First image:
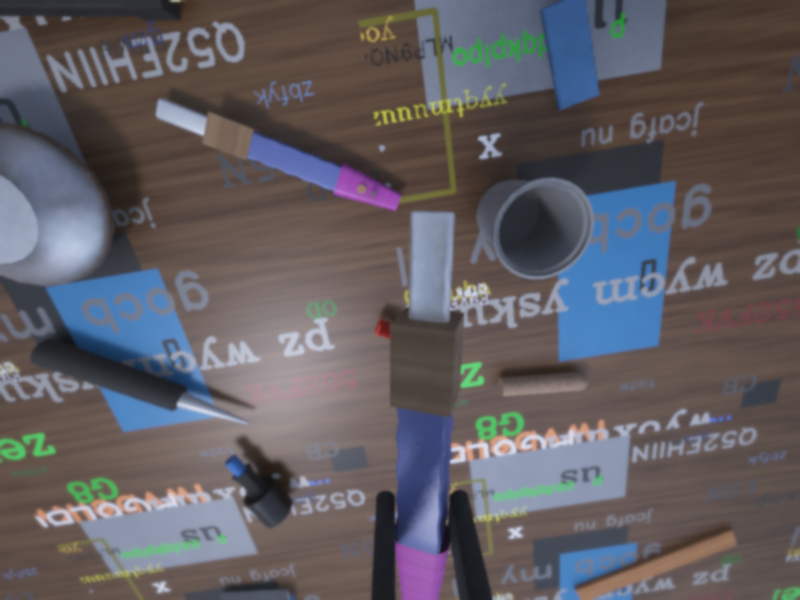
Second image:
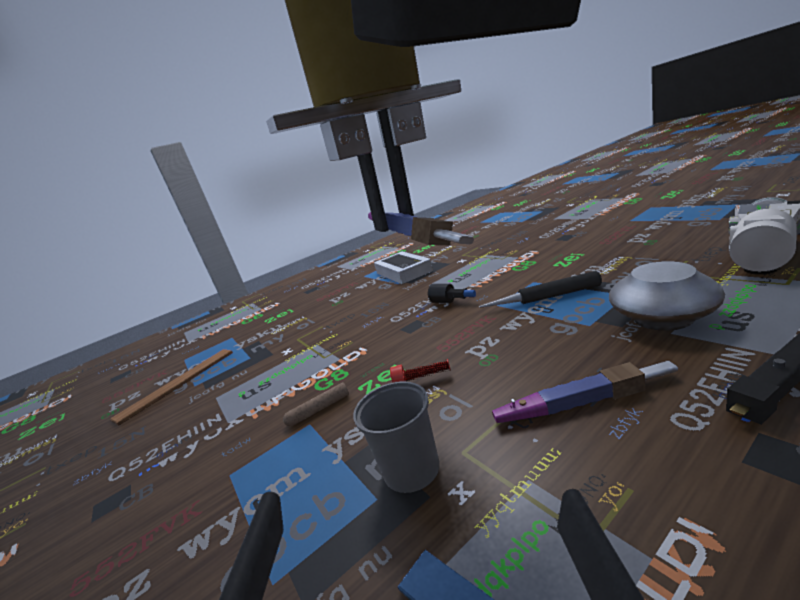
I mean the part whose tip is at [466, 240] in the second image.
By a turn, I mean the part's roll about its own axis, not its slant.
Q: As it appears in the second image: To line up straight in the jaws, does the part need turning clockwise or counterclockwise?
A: Counterclockwise

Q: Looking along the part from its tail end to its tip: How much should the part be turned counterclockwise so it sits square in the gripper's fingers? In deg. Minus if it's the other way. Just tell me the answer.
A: -18.9

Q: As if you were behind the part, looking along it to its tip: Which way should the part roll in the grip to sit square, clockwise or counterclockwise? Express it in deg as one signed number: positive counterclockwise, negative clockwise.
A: -18.9

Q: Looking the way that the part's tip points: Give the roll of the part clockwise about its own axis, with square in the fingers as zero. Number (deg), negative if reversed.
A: -18.9
